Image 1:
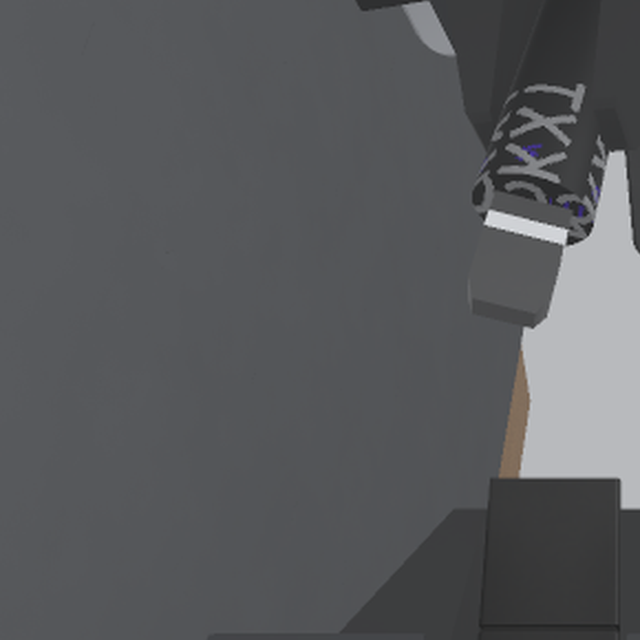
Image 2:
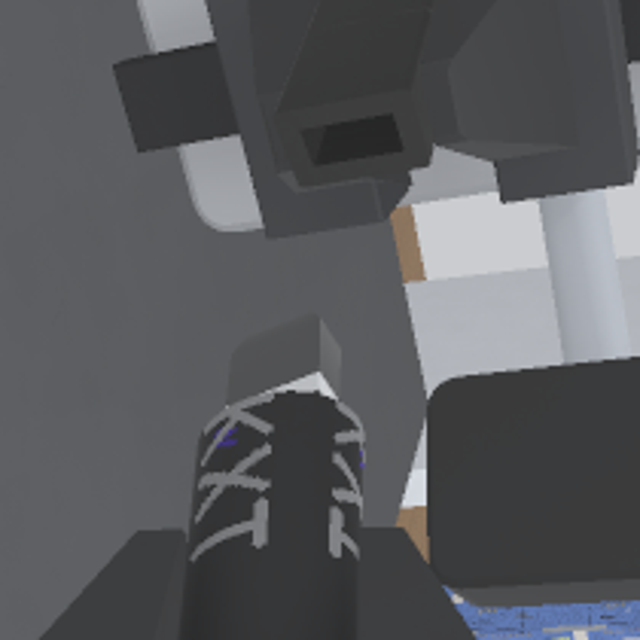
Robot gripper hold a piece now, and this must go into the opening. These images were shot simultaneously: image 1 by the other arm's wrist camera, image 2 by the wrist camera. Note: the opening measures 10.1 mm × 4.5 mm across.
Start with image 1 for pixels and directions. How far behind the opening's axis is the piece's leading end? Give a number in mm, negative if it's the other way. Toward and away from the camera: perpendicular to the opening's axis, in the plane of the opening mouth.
-8.6
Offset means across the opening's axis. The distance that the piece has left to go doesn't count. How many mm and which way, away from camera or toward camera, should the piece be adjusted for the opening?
8.6 mm away from the camera.
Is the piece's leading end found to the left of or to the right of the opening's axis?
Left
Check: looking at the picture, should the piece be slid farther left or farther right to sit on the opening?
Farther right
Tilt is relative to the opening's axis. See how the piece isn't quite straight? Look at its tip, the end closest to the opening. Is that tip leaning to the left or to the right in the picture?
Left
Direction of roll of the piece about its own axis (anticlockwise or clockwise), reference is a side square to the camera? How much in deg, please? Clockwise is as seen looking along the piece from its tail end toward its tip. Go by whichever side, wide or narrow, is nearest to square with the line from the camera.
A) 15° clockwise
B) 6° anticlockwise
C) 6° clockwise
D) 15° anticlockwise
C
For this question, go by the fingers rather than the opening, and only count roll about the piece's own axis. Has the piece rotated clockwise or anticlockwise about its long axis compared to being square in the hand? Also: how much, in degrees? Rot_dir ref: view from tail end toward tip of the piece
Anticlockwise, 26°
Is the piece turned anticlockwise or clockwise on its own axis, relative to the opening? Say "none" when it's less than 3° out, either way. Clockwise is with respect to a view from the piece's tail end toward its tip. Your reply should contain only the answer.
Anticlockwise
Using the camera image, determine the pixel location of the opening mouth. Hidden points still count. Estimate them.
[557, 494]
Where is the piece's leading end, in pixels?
[503, 313]
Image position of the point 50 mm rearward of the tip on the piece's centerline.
[584, 33]
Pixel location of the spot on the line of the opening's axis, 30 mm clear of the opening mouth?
[564, 289]
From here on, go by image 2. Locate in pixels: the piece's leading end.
[287, 336]
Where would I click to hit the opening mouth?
[352, 140]
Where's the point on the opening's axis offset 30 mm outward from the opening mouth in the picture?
[295, 327]
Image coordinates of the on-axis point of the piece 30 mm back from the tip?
[272, 564]
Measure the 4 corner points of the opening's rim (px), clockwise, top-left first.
[299, 130], [392, 113], [404, 151], [313, 166]
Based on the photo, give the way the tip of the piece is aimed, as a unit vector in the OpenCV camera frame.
[-0.01, -0.67, 0.74]
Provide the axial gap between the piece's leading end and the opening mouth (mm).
19.2 mm
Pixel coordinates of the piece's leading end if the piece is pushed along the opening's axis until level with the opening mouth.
[322, 222]
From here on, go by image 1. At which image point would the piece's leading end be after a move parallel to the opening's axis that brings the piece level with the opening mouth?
[492, 458]
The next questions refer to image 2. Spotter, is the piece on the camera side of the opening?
No
